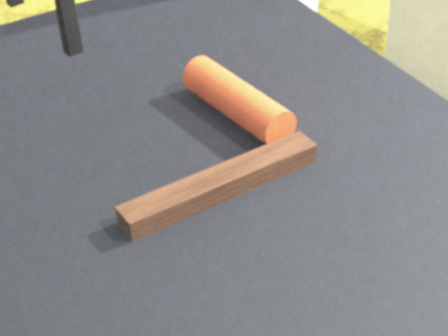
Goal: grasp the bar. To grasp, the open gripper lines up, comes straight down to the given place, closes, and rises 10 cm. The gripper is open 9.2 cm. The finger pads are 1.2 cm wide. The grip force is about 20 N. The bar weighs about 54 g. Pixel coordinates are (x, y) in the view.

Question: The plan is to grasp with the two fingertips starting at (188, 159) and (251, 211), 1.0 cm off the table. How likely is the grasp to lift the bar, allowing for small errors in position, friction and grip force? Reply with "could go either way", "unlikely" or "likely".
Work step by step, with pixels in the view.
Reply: Way in: clear.
The fingers overlap it by 0.9 cm from their tips.
Width at the pads: 2.6 cm
Once gripped, the pads press on it head-on.
Weight: about 54 g
Center of mass: (220, 183), 0.3 cm horizontally from the middle of where it's gripped
The pads can hold that.
Answer: likely
